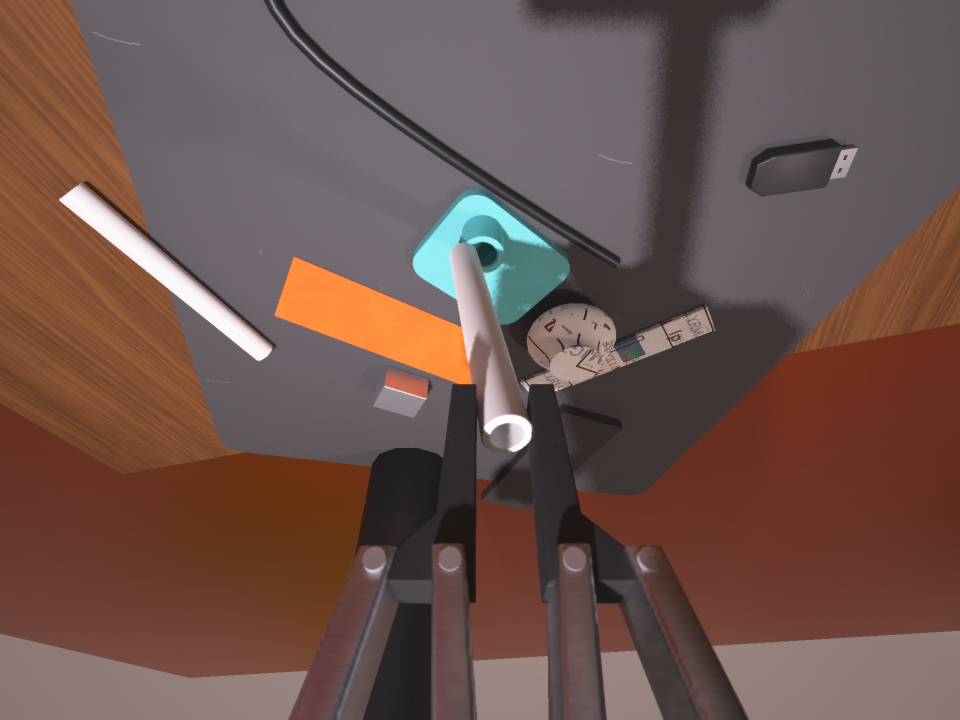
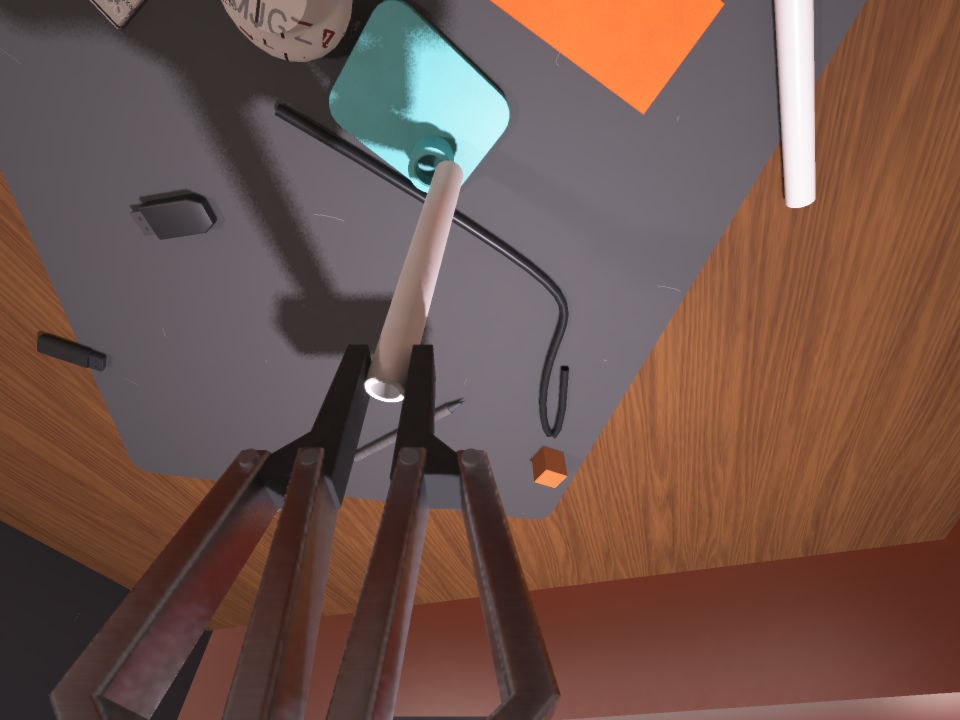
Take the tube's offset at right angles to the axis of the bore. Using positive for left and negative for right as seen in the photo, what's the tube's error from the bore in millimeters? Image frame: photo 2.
-9 mm
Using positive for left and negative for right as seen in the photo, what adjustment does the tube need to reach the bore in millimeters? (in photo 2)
+9 mm
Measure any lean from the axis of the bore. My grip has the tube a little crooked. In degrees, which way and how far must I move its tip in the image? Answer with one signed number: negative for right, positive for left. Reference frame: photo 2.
4°
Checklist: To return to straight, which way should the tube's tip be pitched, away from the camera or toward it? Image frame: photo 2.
The tip should be pitched 13° away from the camera.
